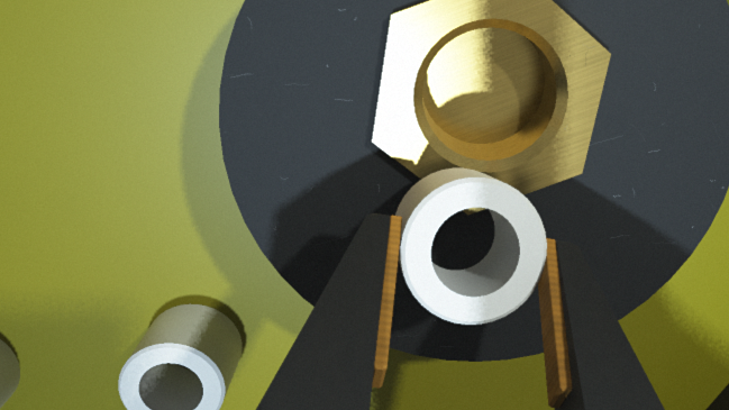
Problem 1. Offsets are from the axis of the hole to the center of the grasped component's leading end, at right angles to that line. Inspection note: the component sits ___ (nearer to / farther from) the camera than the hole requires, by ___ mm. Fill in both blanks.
Farther from, 23.7 mm

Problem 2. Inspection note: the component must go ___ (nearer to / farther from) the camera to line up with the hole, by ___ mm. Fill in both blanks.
Nearer to, 23.7 mm

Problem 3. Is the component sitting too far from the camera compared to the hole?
Yes

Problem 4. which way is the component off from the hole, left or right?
left

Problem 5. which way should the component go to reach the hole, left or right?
right

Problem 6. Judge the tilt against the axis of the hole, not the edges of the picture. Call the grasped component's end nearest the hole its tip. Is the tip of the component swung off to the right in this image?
No.

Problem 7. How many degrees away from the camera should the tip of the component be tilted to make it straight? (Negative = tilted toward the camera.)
-11.0°

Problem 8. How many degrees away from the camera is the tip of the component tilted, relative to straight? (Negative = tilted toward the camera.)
11.0°

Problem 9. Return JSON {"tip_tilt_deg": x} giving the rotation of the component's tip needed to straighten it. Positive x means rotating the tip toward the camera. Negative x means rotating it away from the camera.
{"tip_tilt_deg": 11.0}
